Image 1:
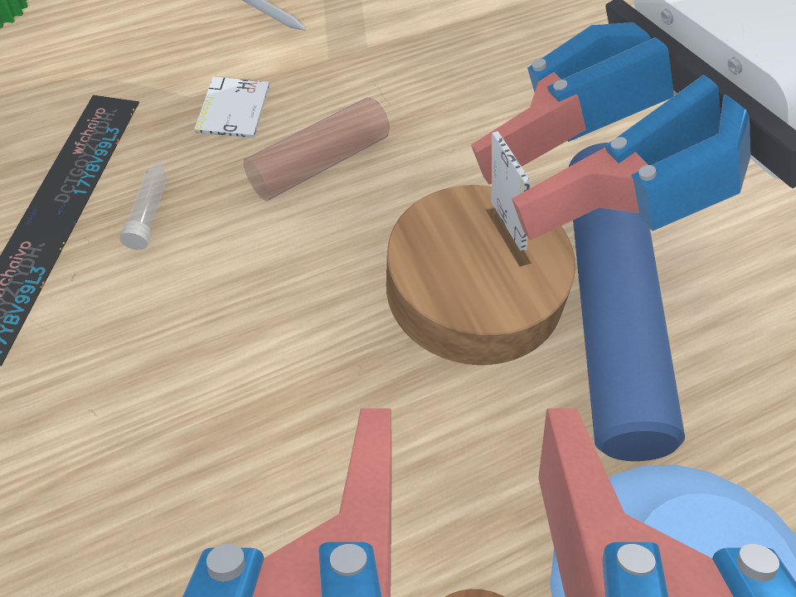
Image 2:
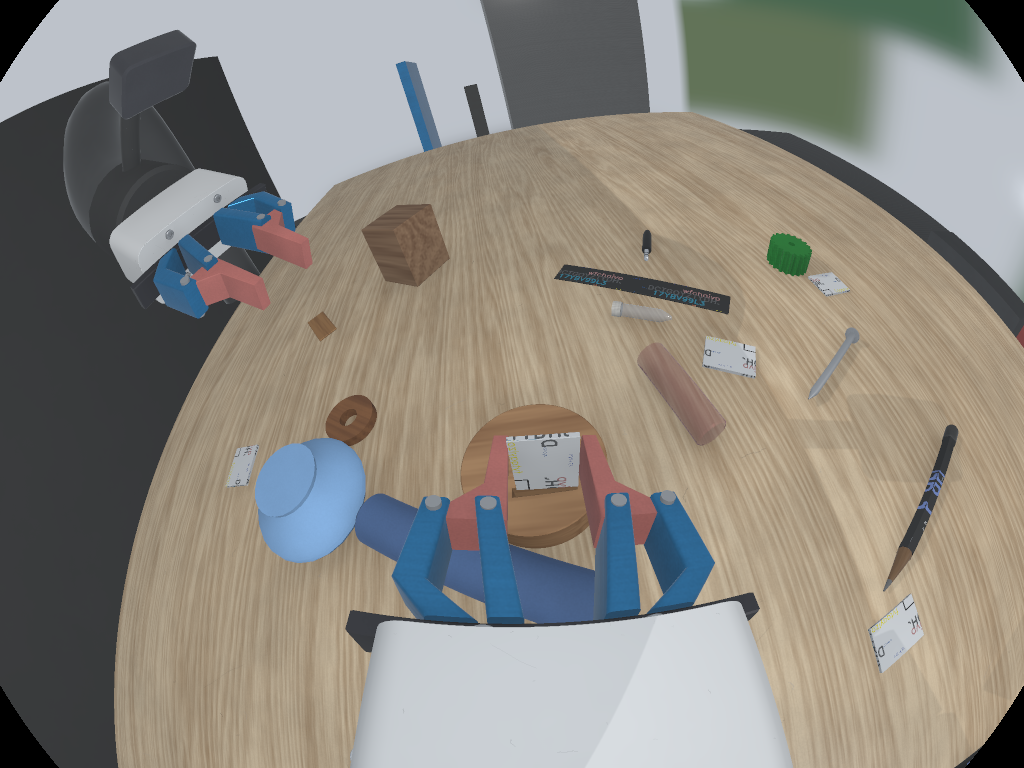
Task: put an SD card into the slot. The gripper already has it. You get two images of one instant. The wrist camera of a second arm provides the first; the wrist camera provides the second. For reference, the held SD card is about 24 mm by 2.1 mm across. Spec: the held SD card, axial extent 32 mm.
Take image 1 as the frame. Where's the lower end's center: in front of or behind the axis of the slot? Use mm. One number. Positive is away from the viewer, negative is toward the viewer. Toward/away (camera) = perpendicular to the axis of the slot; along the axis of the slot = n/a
2
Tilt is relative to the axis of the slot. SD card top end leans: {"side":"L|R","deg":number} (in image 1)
{"side":"L","deg":7}
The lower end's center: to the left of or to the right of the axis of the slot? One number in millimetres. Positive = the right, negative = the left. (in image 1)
-1
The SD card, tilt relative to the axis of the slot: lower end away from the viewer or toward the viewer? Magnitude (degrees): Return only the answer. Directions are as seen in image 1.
0°
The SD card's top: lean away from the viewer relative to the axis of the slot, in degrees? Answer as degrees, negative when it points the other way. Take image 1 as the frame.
0
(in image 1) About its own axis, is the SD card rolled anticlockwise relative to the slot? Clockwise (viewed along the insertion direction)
No
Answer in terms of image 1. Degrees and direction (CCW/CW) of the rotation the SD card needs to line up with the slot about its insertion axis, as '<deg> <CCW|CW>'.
2 CCW
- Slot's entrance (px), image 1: (508, 235)
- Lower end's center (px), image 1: (508, 226)
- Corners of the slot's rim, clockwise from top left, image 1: (486, 209), (496, 206), (531, 262), (519, 266)
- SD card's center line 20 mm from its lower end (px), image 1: (509, 183)
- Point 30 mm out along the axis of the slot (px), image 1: (522, 173)
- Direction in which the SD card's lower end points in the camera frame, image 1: [0.09, 0.59, 0.80]
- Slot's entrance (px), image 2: (544, 488)
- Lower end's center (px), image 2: (547, 486)
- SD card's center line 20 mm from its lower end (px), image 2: (544, 457)
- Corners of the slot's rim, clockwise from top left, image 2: (511, 487), (575, 479), (577, 488), (512, 497)
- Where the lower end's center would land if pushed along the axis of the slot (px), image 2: (548, 489)
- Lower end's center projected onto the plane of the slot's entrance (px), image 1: (507, 231)
